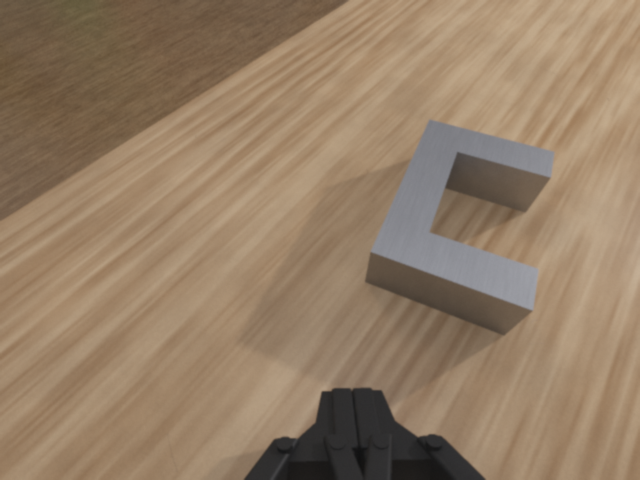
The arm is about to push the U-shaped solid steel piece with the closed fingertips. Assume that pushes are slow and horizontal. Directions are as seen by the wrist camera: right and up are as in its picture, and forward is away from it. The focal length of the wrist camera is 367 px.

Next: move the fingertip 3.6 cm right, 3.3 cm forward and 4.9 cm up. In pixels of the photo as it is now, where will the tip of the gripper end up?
(425, 258)

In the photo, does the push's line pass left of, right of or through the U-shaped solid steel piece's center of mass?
Through it

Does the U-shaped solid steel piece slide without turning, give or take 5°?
Yes.

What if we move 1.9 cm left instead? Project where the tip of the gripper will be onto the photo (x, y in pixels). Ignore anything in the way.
(298, 403)
